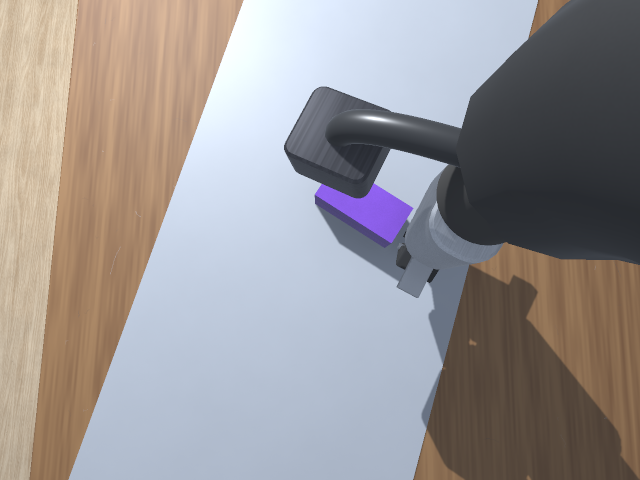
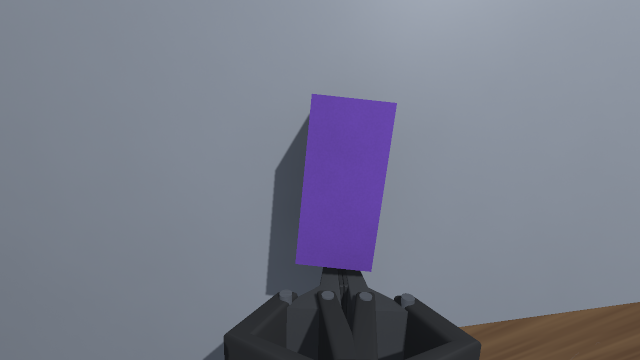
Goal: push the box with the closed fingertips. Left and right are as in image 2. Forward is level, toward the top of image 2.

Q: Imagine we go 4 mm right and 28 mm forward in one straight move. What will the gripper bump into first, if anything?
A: The box
